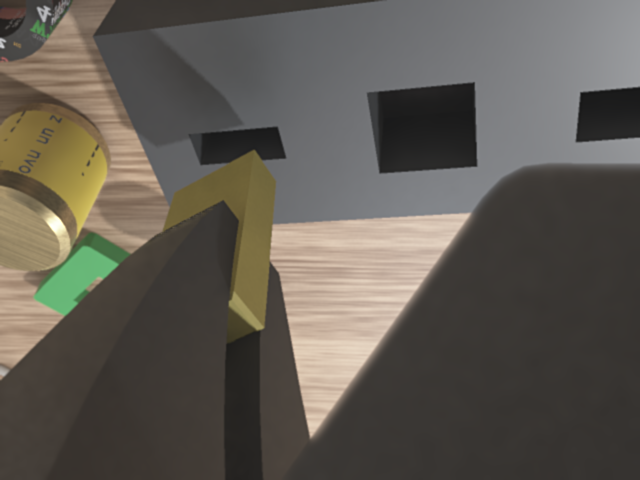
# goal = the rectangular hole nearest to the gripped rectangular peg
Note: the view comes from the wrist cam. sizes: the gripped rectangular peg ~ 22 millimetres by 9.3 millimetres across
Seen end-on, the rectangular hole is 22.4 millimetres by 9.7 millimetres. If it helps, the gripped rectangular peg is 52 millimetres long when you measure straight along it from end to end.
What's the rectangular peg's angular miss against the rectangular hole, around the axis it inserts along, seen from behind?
19.8 degrees counterclockwise
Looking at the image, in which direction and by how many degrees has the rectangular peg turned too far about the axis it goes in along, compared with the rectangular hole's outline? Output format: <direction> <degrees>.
counterclockwise 19.8
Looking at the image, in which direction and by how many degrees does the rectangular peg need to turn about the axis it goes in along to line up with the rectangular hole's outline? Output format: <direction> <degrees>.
clockwise 19.8
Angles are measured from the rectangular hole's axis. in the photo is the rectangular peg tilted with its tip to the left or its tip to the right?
left
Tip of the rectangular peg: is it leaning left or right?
Left.
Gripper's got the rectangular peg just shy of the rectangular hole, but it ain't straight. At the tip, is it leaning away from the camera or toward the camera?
Away
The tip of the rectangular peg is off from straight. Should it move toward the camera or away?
toward
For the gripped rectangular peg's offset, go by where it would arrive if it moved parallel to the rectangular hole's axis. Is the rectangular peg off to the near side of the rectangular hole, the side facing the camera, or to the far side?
far
